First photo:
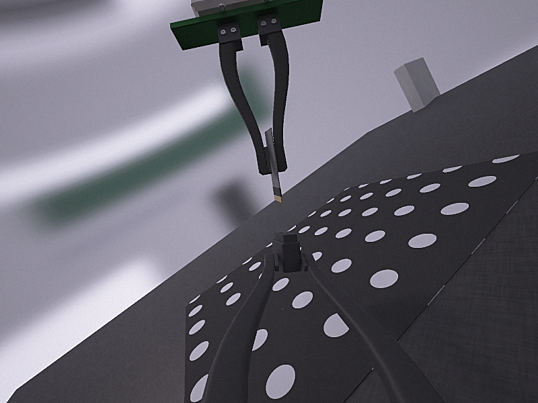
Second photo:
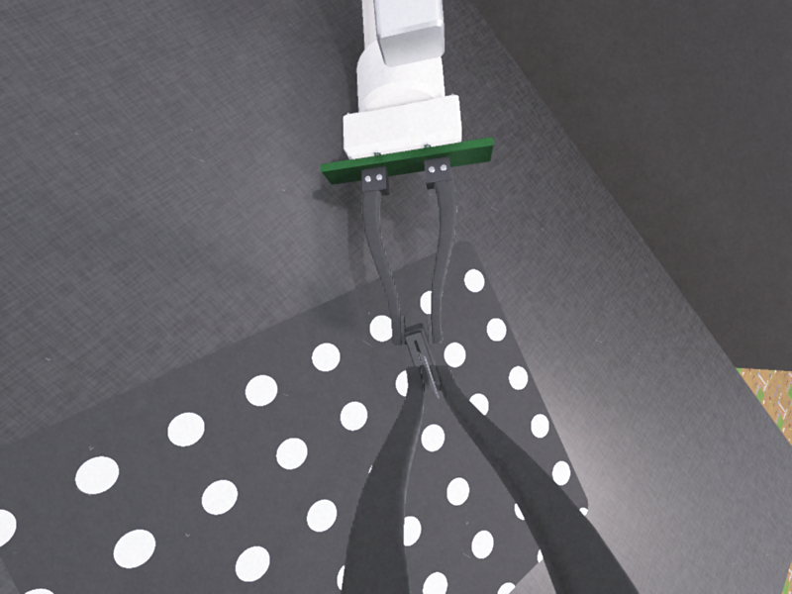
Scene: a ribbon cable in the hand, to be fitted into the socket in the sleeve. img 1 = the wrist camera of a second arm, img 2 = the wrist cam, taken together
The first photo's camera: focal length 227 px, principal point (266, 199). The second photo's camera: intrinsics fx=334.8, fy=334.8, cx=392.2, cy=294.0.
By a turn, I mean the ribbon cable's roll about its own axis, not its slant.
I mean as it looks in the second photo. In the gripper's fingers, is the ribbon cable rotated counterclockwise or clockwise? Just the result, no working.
counterclockwise

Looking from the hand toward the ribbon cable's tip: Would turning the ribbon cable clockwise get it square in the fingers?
yes
